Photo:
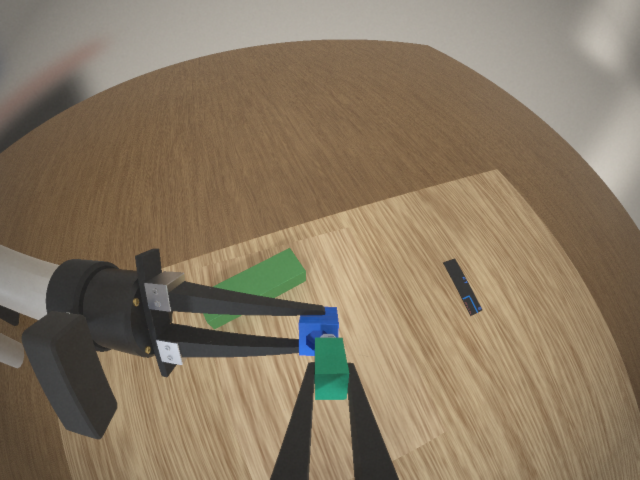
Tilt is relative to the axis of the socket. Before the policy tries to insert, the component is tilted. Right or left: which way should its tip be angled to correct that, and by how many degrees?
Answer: Right, 1.6 degrees

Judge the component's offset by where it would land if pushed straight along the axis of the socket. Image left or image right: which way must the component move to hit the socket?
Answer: Image left
